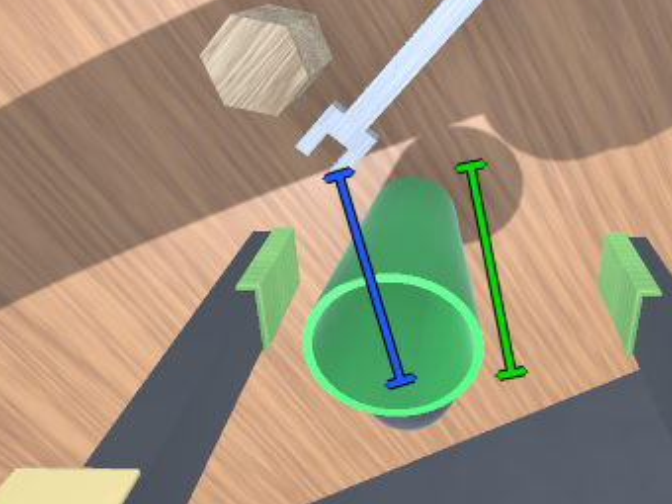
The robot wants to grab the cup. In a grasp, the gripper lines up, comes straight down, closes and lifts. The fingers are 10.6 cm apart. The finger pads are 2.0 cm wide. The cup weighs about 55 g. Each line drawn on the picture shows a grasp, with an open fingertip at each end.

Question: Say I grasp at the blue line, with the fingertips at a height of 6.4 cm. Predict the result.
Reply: It's held firmly, and lifts cleanly.
